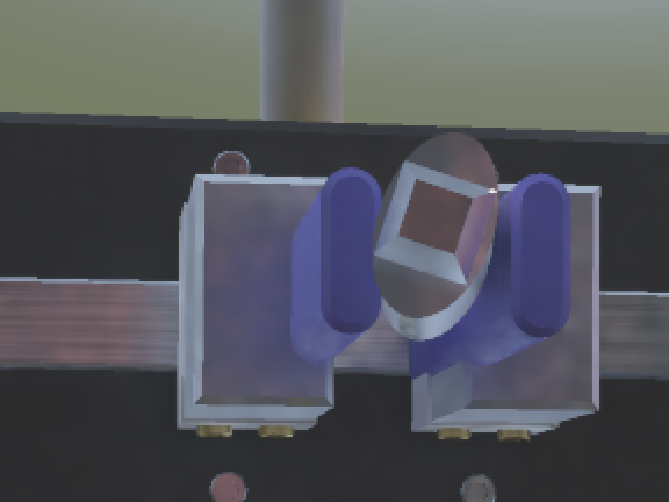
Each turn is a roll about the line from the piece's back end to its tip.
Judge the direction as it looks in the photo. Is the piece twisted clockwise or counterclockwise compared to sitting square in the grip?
Clockwise

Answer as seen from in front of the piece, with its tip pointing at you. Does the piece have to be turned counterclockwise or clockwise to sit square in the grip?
Counterclockwise

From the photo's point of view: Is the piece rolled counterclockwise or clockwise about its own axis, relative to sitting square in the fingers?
Clockwise

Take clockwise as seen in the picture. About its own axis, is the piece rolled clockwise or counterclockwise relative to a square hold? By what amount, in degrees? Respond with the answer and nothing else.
18° clockwise
